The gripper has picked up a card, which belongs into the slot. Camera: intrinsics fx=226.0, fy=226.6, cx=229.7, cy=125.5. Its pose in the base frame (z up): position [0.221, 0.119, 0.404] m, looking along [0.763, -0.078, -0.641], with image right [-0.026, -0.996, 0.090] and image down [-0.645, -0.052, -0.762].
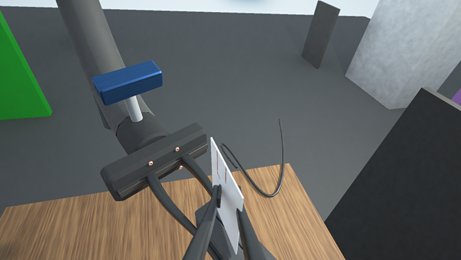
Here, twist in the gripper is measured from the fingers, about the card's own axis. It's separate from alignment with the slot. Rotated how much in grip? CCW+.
+24°
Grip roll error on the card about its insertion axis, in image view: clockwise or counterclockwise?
counterclockwise
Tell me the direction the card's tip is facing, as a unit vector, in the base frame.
[0.02, -0.06, -1.00]
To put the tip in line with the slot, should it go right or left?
right
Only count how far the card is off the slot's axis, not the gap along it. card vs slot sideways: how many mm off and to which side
2.8 mm, left
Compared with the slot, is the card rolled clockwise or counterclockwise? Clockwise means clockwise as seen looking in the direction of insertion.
clockwise
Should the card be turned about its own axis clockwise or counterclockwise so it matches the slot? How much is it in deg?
counterclockwise, 17°
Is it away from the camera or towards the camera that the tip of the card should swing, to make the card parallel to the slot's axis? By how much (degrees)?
away, 2°
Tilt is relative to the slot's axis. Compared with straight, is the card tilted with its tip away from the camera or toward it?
It's tilted with its tip toward the camera.
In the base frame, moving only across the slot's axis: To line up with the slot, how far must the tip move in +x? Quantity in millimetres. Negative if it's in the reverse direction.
-3.6
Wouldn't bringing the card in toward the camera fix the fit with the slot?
Yes
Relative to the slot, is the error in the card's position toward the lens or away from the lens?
Away from the lens
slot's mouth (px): (226, 229)
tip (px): (223, 224)
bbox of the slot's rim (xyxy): [208, 207, 247, 254]
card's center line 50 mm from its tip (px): (224, 194)
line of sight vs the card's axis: 25°
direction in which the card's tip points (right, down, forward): [-0.03, 0.75, 0.66]
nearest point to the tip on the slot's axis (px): (226, 228)
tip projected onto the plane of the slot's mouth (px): (223, 225)
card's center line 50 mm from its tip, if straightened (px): (225, 195)
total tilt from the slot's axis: 2°
